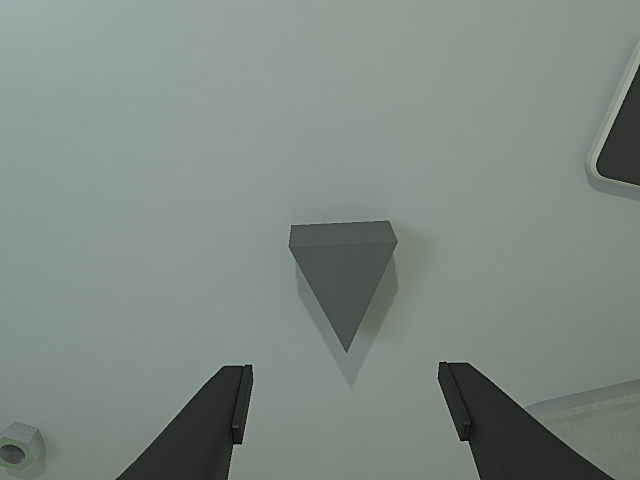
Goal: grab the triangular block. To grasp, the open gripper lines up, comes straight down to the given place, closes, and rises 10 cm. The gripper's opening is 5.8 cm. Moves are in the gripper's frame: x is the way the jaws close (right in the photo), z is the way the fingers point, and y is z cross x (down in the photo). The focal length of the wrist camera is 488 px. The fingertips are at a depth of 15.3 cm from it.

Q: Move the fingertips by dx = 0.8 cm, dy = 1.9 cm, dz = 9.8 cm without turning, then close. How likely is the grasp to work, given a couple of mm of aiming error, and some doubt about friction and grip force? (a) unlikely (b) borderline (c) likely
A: b

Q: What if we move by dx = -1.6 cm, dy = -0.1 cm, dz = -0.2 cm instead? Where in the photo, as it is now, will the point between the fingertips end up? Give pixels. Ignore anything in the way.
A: [293, 374]

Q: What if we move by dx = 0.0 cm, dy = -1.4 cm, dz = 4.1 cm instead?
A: [339, 273]

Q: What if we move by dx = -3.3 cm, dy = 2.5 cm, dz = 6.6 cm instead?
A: [264, 327]

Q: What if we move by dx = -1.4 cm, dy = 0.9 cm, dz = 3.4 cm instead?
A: [303, 335]

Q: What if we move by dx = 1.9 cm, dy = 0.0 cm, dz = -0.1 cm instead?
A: [407, 372]

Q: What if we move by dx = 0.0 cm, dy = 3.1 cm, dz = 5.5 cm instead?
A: [337, 351]

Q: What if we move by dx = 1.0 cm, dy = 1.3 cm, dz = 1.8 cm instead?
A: [370, 369]
